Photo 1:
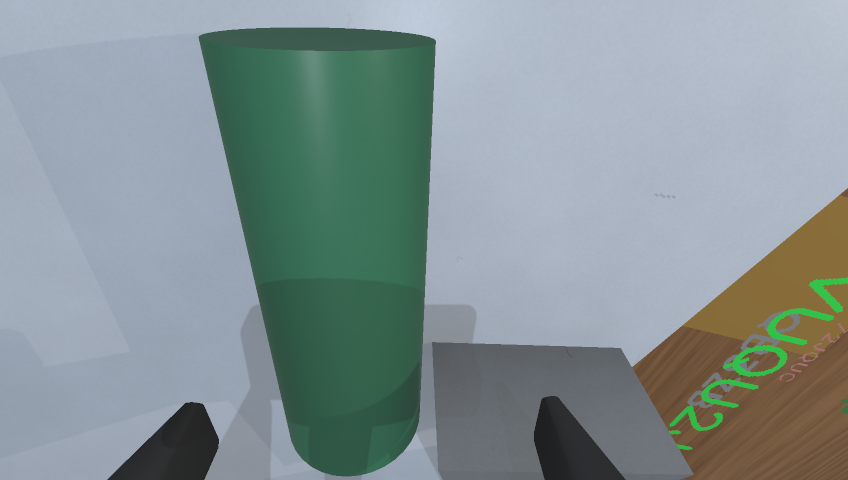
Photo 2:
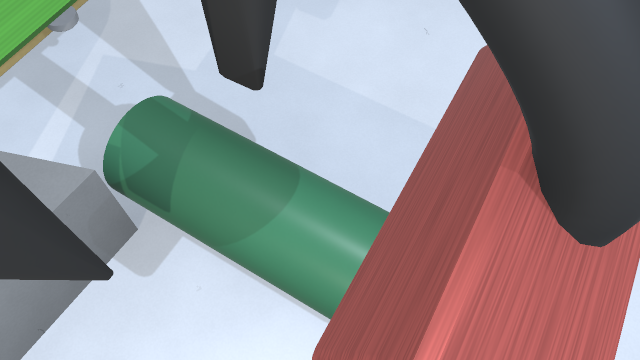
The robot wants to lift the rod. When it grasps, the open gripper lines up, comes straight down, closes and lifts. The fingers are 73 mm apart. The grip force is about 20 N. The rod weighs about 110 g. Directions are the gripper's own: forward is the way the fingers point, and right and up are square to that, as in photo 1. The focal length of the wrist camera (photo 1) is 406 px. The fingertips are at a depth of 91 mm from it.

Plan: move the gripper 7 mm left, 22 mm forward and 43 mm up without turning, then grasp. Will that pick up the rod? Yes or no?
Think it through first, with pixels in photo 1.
Open fingertips: (164, 206) and (505, 203)
Their height above the table: 20 mm
Way in: clear.
The fingers overlap it by 19 mm from their tips.
Width at the pads: 39 mm
Once gripped, the pads press on it about 5° from head-on.
Weight: about 110 g
Center of mass: (344, 275), 19 mm horizontally from the middle of where it's gripped
The pads can hold that.
Answer: Yes

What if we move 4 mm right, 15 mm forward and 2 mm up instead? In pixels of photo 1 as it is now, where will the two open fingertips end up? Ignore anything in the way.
(249, 364) and (538, 359)
